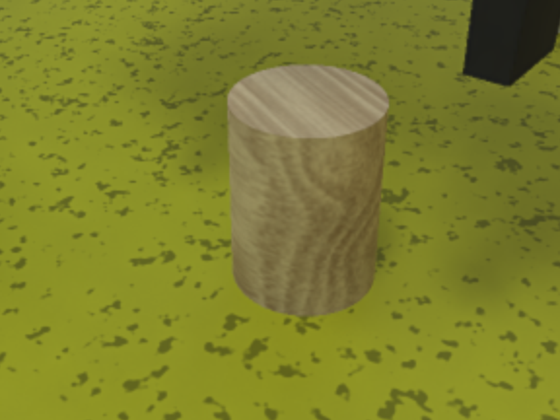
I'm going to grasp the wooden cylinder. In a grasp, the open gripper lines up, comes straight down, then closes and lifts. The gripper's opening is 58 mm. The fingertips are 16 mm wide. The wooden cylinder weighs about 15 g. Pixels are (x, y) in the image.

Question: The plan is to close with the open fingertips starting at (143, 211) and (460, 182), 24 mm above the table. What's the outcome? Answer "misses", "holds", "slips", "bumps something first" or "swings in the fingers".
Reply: holds
